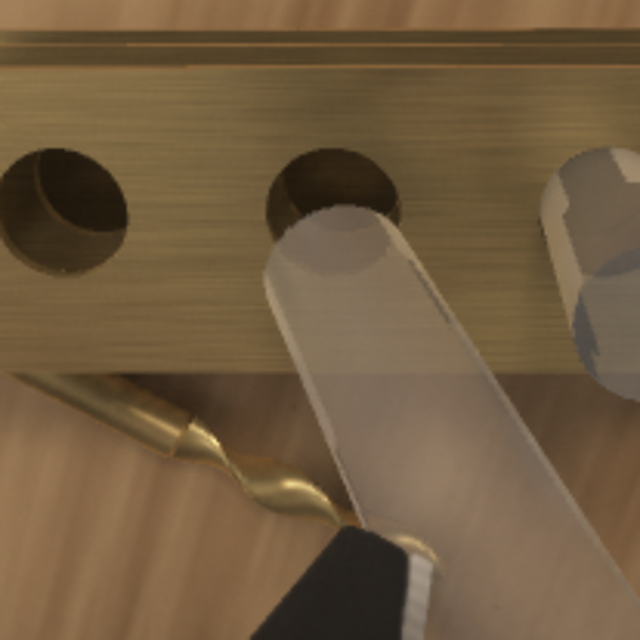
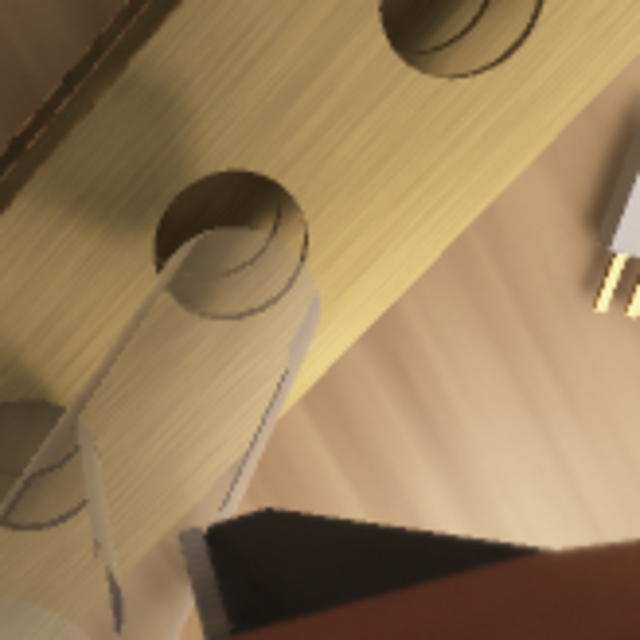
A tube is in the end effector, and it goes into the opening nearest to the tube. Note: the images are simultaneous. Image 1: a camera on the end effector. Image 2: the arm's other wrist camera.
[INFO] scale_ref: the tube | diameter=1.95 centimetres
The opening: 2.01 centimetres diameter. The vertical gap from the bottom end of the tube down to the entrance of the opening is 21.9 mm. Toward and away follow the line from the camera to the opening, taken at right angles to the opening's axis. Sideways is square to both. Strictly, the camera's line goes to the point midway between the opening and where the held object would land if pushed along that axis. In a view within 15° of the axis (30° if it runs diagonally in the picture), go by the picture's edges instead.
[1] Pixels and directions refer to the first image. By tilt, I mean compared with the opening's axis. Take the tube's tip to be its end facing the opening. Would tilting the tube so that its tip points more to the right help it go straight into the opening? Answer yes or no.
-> yes
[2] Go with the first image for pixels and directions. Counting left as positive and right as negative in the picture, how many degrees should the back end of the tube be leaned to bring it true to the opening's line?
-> 21°
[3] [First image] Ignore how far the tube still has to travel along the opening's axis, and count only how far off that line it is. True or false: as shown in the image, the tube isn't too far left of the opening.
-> True
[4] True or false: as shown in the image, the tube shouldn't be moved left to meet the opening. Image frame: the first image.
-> False
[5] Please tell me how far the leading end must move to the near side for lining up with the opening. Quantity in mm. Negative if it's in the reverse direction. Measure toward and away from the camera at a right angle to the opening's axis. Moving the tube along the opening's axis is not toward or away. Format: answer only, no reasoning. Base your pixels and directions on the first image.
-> 0
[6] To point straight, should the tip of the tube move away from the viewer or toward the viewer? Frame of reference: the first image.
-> away
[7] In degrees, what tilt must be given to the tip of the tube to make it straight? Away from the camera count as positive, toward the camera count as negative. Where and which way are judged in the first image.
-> +6°
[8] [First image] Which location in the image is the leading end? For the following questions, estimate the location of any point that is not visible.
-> (335, 268)
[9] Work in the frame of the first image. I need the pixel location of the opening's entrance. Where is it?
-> (333, 213)
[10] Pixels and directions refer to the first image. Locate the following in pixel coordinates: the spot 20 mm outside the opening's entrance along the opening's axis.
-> (321, 257)
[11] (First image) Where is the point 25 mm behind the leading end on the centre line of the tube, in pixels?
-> (391, 373)
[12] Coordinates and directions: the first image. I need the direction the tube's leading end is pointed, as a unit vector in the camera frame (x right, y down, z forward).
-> [-0.32, -0.44, 0.84]
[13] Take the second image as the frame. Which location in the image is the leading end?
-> (239, 302)
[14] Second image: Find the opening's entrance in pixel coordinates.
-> (230, 246)
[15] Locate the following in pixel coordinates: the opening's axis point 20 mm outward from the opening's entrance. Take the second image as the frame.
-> (254, 290)
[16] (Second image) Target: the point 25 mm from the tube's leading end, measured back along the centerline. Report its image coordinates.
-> (186, 395)
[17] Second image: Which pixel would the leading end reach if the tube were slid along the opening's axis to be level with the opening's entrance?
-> (214, 254)
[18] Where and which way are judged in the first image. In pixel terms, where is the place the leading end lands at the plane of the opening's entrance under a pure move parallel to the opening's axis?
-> (346, 219)
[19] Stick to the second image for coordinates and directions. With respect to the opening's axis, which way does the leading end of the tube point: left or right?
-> Right
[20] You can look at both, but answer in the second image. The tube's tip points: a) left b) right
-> b
